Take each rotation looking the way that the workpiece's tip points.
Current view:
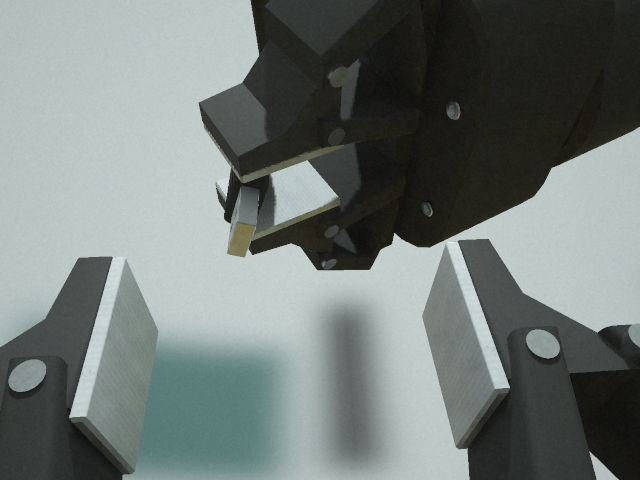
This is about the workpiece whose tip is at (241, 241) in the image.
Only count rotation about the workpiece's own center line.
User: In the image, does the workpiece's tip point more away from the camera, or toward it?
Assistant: Toward

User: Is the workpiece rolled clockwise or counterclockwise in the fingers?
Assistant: Counterclockwise

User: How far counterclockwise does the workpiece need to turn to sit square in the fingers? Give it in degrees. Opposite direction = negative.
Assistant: -18
